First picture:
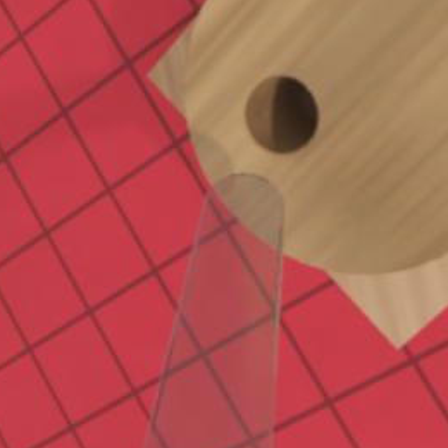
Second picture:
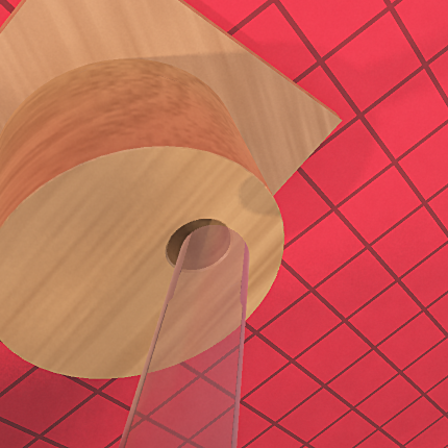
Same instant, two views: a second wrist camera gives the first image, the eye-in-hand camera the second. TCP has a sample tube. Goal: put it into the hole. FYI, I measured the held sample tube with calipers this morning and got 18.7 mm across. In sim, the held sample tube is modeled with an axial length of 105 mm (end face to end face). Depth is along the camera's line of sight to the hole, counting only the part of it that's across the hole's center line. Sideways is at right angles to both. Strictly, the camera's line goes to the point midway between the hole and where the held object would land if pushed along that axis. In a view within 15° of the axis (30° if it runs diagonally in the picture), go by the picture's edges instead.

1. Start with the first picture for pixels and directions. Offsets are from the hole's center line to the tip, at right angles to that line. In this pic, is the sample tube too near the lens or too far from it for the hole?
Too far
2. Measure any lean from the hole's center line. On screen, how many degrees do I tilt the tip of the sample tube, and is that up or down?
24°, down
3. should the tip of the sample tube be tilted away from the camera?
no
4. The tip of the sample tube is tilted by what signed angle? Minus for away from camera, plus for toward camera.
-7°
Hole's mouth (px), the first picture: x=280, y=114
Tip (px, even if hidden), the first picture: x=244, y=206
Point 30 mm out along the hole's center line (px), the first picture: x=232, y=133
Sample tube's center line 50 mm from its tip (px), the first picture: x=219, y=377
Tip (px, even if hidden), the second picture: x=215, y=256
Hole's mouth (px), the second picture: x=199, y=246
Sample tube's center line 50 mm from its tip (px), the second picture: x=191, y=379
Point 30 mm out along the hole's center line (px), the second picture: x=224, y=320
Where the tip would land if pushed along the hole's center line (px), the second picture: x=195, y=201
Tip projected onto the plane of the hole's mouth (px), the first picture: x=281, y=182
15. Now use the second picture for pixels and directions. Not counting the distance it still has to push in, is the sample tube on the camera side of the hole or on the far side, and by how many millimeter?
On the camera side, 17.7 mm.
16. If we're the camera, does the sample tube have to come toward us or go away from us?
away from us
